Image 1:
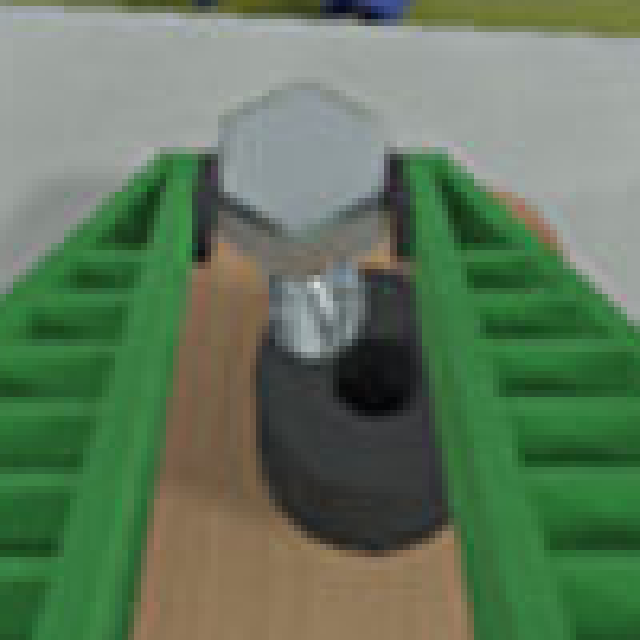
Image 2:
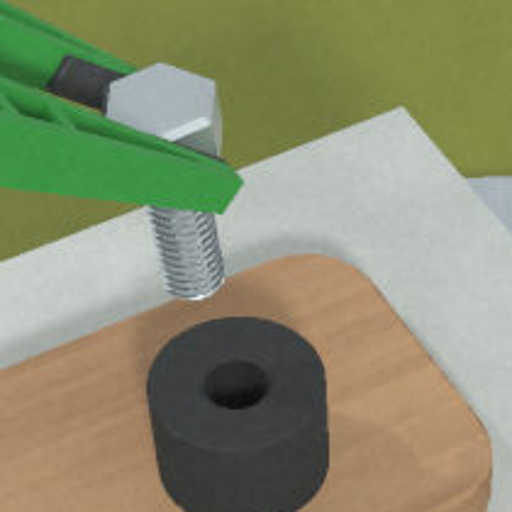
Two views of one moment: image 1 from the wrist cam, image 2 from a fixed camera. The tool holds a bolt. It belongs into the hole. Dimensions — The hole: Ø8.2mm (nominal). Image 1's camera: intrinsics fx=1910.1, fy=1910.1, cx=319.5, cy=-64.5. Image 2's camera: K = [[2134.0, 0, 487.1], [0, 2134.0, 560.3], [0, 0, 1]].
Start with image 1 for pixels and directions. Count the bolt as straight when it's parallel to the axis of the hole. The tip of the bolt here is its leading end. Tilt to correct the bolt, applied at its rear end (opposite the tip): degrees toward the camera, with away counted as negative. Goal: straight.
-3°

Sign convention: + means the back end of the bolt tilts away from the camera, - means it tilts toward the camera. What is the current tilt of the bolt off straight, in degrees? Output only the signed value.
-3

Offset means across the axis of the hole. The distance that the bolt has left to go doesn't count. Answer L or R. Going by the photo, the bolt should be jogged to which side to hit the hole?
R

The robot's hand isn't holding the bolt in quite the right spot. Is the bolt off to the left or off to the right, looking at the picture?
It's off to the left.

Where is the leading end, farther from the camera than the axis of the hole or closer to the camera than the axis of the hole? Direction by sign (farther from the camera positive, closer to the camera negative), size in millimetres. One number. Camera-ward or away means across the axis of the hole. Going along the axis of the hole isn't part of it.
-1.8

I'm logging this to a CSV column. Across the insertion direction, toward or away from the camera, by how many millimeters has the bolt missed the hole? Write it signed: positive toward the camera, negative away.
1.8
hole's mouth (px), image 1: (375, 373)
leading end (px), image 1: (316, 316)
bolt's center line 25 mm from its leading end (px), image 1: (301, 177)
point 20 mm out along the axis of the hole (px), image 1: (382, 269)
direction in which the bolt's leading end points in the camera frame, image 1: [0.04, 0.58, 0.81]
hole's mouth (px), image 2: (236, 380)
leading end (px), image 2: (194, 279)
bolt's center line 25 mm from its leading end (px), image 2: (161, 122)
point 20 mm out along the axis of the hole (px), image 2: (225, 269)
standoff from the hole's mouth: 14.5 mm
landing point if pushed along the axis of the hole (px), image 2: (203, 358)
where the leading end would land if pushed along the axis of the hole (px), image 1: (315, 388)

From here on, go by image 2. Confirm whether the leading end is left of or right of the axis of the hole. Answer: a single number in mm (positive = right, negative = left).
-3.9

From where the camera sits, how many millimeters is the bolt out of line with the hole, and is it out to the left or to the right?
3.9 mm, to the left

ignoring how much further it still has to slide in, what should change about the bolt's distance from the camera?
make it closer

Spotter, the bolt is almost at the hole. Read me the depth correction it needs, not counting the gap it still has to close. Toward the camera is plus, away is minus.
+4.3 mm
